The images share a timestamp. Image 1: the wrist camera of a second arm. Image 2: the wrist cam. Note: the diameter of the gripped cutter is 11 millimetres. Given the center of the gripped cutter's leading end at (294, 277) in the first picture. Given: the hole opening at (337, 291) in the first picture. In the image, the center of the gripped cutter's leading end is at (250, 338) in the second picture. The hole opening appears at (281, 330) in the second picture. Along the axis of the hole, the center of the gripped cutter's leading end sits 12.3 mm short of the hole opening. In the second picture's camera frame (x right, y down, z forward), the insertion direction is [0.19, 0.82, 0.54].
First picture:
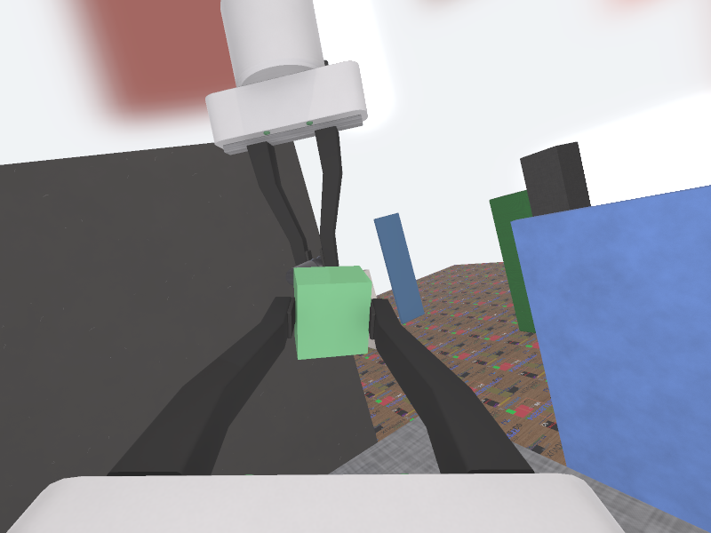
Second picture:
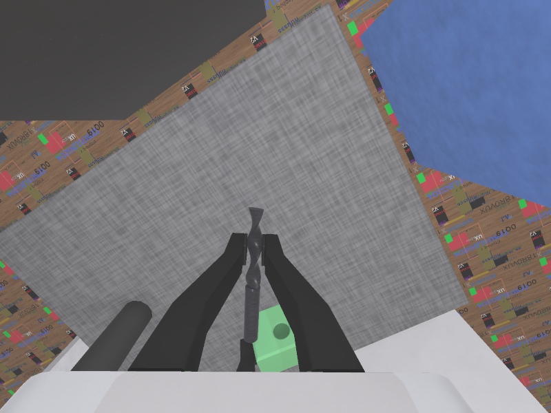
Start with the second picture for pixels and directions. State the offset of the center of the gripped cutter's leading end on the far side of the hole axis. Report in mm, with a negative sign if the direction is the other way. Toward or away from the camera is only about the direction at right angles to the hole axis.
-3.5
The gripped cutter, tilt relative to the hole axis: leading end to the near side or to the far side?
near side
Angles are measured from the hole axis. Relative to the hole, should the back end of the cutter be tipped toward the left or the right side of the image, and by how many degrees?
Toward the left side, 18.6 degrees
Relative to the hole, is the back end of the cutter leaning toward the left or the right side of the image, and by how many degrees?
Toward the right side, 18.6 degrees
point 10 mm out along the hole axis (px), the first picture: (334, 284)
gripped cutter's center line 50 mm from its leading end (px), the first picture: (311, 267)
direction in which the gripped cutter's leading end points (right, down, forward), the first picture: [-0.09, 0.10, -0.99]
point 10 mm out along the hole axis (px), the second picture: (279, 323)
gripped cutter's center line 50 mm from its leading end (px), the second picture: (253, 281)
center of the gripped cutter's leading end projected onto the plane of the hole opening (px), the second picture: (254, 347)
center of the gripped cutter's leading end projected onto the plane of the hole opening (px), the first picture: (295, 284)
